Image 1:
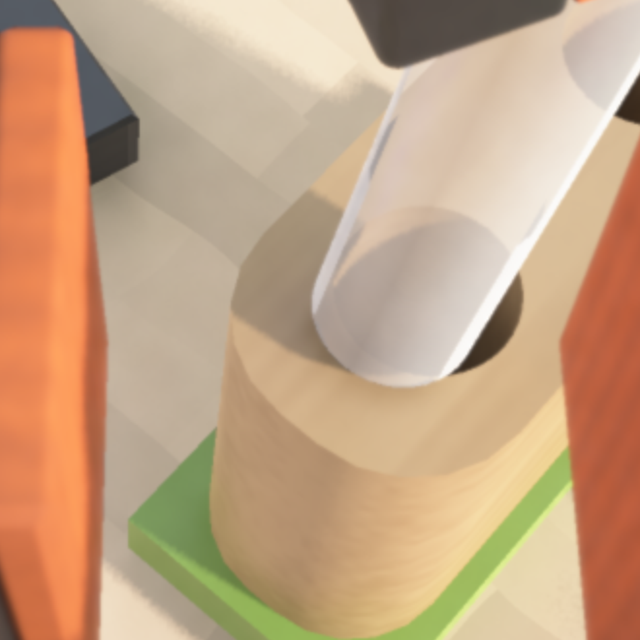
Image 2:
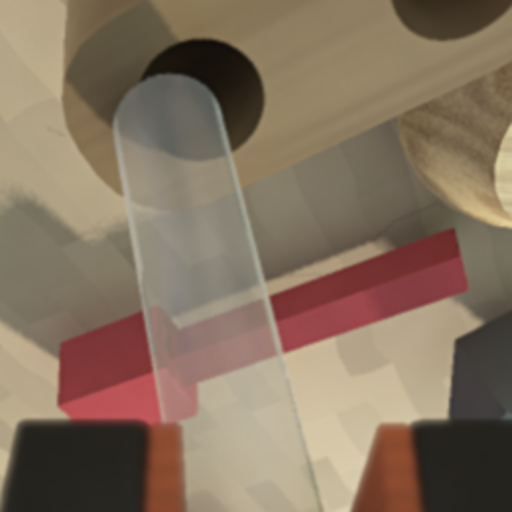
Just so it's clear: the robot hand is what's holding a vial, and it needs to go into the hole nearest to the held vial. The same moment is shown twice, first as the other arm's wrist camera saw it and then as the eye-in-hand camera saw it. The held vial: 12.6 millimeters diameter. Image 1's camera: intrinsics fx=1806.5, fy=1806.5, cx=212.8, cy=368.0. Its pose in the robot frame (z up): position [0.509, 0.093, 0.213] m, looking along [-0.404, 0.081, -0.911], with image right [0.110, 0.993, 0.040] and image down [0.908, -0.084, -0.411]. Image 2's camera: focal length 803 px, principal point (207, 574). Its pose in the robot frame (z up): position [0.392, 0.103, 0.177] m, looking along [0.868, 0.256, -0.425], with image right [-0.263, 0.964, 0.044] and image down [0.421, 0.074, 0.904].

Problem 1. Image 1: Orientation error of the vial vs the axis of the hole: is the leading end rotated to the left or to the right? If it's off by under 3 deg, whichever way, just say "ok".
left

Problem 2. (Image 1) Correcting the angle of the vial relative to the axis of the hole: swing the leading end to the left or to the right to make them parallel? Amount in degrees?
right, 5 deg

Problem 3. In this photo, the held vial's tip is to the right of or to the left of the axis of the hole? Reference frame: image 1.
left

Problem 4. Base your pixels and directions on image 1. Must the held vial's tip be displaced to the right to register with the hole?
yes

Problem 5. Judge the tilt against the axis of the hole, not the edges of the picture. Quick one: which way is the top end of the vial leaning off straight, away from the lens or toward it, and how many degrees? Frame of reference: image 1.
Away from the lens, 4°

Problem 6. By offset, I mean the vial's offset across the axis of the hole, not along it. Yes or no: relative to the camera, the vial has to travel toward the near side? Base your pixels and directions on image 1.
No

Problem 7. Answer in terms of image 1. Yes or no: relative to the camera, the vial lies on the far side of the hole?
No

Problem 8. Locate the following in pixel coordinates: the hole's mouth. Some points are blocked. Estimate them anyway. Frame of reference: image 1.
(428, 289)

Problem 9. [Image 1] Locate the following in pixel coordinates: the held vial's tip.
(390, 318)

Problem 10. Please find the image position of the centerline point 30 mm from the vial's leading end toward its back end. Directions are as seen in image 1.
(507, 89)

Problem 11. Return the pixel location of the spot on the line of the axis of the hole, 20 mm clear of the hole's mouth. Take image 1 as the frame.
(472, 155)

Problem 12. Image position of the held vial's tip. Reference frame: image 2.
(166, 122)

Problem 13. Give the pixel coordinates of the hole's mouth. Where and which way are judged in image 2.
(200, 104)

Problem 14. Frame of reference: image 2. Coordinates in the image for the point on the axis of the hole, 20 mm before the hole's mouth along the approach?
(208, 229)

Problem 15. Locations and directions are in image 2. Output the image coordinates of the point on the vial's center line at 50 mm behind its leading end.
(244, 489)

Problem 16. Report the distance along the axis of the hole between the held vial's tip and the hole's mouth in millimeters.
0.8 mm

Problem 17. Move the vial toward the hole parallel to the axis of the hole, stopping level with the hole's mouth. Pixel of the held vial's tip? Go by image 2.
(166, 117)

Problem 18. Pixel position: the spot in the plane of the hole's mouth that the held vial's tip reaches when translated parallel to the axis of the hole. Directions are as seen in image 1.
(389, 323)

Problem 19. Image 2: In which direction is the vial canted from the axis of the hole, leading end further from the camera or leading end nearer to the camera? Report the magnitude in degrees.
0 deg
